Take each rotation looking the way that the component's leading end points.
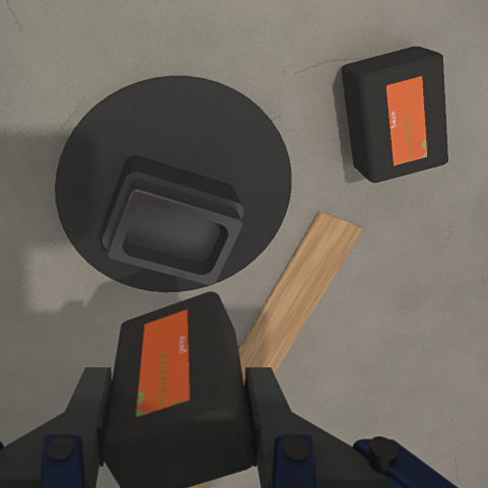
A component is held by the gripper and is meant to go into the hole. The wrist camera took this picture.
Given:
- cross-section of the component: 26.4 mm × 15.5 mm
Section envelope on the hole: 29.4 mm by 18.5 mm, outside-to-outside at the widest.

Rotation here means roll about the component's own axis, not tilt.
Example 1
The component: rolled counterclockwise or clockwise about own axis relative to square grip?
Counterclockwise
